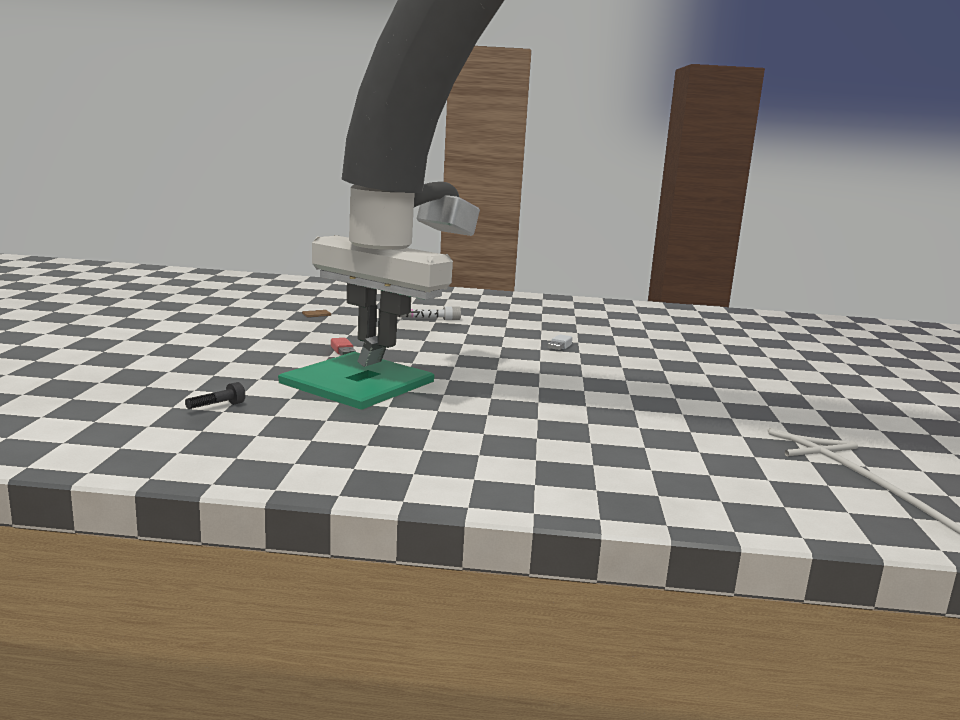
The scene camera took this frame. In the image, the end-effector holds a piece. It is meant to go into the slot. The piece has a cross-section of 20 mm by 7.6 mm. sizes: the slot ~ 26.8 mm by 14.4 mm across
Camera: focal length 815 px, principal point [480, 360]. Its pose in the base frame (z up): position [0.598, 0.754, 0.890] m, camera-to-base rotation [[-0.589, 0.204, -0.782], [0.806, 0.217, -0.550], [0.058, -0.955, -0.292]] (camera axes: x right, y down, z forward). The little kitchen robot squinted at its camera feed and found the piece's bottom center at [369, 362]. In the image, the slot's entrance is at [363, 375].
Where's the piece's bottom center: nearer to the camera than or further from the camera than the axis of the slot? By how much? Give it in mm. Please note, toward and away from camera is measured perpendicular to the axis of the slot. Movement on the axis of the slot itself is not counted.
Unclear from this view: somewhere between 1.0 mm nearer and 10.0 mm further. I'd look again from closer, or from another side.
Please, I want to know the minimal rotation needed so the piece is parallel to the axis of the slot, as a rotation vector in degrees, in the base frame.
[21, 1, 0]
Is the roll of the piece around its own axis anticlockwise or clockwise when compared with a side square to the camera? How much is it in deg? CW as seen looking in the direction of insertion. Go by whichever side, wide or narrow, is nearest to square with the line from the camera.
33.8° clockwise
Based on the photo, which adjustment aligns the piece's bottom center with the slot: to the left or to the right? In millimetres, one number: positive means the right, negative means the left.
-4.2
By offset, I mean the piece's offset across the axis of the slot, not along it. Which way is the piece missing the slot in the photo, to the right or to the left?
It's missing it to the right.
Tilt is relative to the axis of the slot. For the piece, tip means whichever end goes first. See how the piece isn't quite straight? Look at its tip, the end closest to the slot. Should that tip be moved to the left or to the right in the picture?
Right
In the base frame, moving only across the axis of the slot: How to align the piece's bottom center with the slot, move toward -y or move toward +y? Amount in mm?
0.4 mm -y
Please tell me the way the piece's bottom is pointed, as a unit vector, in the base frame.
[0.02, -0.36, -0.93]
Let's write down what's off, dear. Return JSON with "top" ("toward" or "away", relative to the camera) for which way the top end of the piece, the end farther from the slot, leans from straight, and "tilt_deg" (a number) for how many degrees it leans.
{"top": "toward", "tilt_deg": 13.8}
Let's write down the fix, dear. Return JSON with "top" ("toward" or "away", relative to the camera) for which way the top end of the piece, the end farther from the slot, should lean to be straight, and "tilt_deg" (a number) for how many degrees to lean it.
{"top": "away", "tilt_deg": 13.8}
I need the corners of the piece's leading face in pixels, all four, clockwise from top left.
[358, 362], [374, 358], [379, 362], [363, 367]
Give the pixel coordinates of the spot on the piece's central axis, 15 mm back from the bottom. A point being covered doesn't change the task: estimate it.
[374, 346]
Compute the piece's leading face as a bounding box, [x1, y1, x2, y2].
[358, 358, 379, 367]
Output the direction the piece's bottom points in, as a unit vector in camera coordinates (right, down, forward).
[-0.35, 0.82, 0.45]
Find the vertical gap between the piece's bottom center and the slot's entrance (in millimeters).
9.7
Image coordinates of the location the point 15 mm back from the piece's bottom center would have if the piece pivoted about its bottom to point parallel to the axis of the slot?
[369, 343]
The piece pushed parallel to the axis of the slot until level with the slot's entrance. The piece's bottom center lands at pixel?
[368, 374]
